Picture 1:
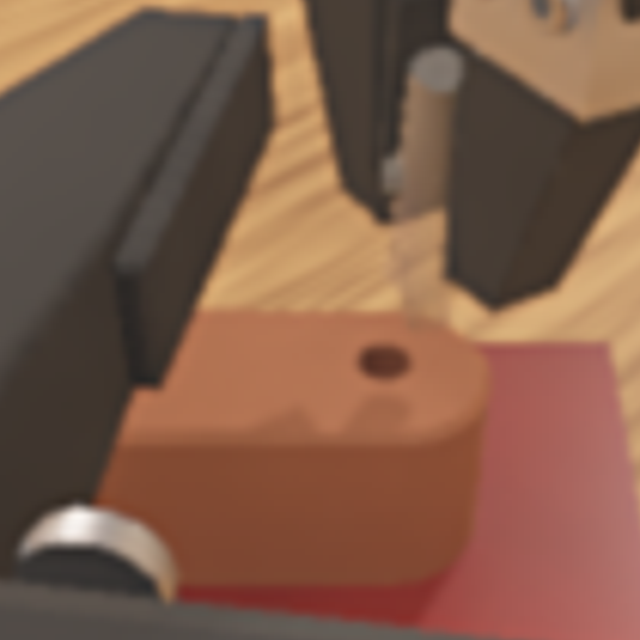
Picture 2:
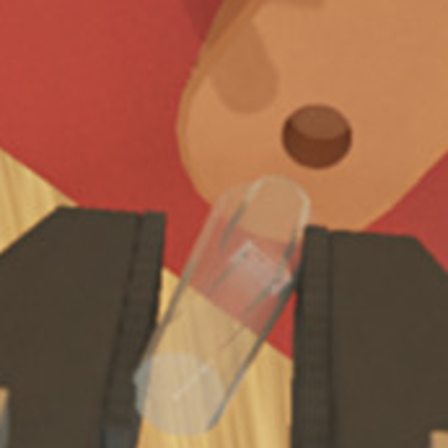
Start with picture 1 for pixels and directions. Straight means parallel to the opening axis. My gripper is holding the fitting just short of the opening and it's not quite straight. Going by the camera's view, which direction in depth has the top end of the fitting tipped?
Toward the camera
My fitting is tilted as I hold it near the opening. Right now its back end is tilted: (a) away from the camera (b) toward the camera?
b
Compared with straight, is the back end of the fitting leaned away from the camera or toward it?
Toward the camera
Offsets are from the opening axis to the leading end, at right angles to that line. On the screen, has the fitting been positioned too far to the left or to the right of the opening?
It has been positioned too far to the right.
